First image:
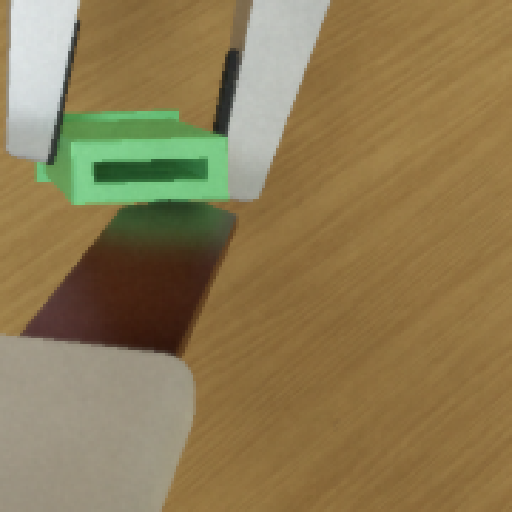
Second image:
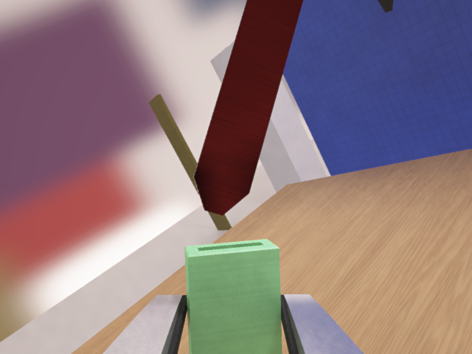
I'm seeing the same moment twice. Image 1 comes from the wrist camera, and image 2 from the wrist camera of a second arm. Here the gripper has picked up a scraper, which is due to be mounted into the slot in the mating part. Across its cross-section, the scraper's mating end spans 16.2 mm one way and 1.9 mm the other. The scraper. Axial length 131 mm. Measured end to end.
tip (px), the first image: (186, 204)
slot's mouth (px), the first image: (150, 171)
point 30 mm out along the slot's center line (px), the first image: (190, 194)
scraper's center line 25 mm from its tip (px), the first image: (159, 248)
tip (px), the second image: (213, 213)
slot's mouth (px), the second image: (230, 246)
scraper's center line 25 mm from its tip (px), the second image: (238, 128)
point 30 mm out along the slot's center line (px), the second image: (227, 134)
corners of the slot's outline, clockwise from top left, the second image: (197, 247), (260, 242), (264, 245), (198, 251)
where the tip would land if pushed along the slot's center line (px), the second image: (214, 243)
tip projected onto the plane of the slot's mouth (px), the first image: (175, 196)

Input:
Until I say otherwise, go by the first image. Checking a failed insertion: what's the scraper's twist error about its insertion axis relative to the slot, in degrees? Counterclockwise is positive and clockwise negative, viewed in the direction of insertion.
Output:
-3°

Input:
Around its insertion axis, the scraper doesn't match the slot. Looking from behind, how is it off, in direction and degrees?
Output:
Clockwise by 3°

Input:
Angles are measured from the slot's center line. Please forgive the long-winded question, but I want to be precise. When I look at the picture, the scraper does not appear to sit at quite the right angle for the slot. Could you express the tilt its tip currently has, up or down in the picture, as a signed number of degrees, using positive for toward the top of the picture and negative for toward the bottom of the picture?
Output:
+6°

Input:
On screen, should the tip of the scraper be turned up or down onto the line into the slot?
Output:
down

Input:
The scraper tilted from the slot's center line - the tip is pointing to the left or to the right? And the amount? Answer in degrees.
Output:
19° right

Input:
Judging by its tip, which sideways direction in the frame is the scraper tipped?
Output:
Right

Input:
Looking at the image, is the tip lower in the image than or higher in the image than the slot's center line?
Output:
lower

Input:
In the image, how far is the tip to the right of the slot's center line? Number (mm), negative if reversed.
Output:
3.9

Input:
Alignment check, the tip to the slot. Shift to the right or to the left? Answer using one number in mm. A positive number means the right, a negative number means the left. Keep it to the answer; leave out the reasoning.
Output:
-3.9
